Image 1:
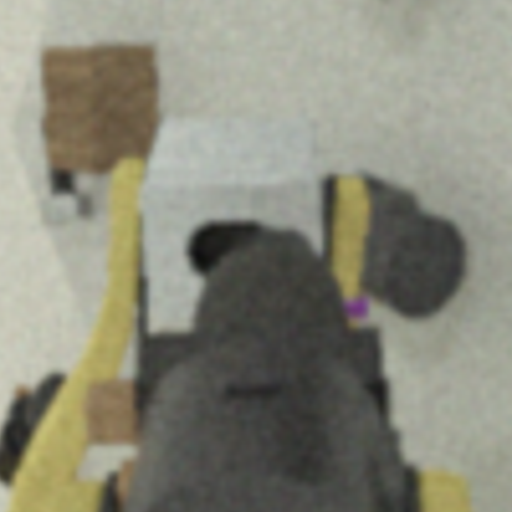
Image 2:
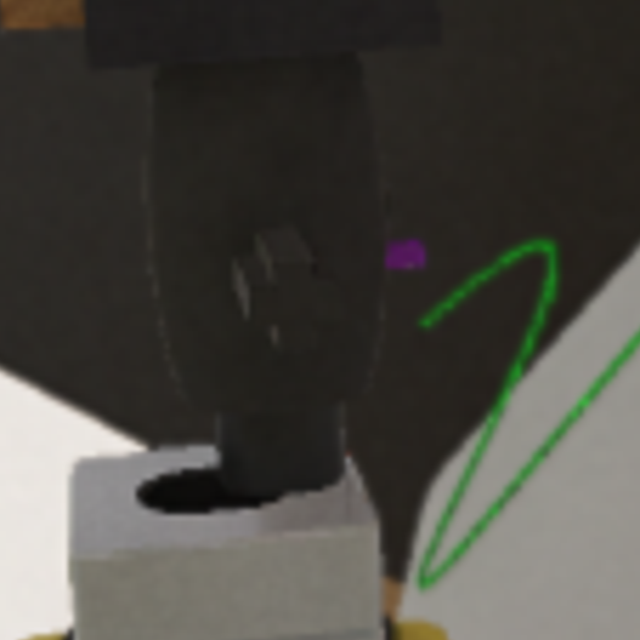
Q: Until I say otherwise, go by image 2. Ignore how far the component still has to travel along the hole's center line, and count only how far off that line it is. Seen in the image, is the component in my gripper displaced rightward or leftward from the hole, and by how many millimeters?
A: Rightward, 5.1 mm
